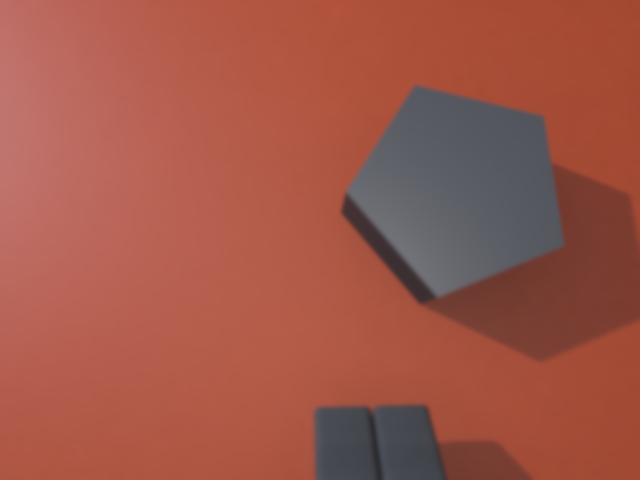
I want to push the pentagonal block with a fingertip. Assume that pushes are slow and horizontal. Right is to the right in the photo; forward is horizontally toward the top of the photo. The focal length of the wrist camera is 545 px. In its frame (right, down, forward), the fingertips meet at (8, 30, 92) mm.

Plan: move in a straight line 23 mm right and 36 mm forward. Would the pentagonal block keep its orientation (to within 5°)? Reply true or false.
false

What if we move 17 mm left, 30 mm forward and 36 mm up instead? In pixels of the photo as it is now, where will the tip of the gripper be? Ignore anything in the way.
(251, 186)

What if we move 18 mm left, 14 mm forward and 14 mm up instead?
(255, 337)
